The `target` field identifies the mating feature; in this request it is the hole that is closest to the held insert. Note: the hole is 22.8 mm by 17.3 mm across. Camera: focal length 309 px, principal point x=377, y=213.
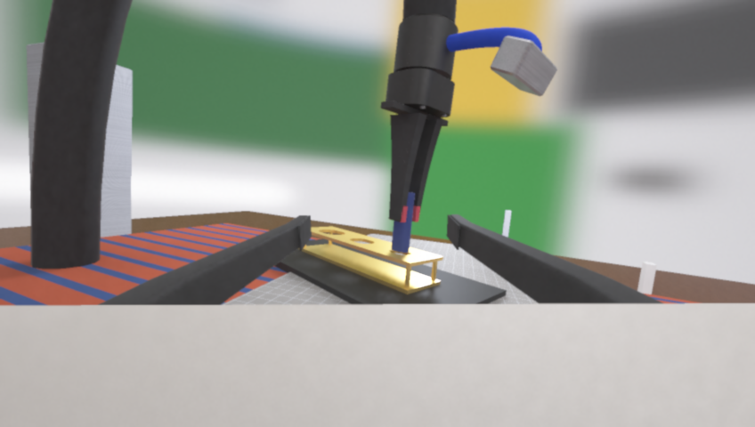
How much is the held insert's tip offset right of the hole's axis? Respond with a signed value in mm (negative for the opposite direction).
-0.6
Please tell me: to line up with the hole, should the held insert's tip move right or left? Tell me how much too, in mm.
right, 0.6 mm
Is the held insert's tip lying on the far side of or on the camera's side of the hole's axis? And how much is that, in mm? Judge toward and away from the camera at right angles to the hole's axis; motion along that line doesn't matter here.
Can't tell exactly from this view: somewhere between 10.0 mm to the camera's side and 10.0 mm to the far side. A closer look or another angle would help.
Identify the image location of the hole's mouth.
x=400, y=252
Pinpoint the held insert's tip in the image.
x=400, y=250
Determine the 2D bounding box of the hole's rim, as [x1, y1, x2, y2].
[390, 249, 410, 254]
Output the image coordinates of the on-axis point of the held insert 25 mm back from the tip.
x=402, y=226
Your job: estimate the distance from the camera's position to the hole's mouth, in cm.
32.5 cm
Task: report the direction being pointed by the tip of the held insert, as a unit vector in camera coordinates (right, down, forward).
[-0.09, 0.99, 0.10]
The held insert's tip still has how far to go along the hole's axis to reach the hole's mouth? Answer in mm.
1.8 mm
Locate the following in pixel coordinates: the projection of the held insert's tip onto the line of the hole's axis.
x=400, y=250
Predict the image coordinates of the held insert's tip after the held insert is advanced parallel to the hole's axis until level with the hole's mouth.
x=399, y=252
